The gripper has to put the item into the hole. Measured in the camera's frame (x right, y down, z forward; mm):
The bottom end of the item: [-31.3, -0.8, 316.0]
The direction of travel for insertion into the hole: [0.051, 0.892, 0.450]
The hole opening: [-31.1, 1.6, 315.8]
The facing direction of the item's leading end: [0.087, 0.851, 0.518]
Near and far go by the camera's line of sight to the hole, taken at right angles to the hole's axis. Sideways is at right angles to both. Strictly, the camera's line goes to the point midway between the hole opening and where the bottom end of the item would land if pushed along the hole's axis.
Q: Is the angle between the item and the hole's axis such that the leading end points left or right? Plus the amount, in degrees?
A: 2.7° right

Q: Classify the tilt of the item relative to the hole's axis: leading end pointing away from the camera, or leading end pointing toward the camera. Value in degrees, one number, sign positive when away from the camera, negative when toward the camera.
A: 4.2

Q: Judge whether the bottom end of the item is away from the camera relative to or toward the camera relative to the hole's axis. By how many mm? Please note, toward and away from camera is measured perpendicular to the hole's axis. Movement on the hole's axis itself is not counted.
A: 1.3 mm away
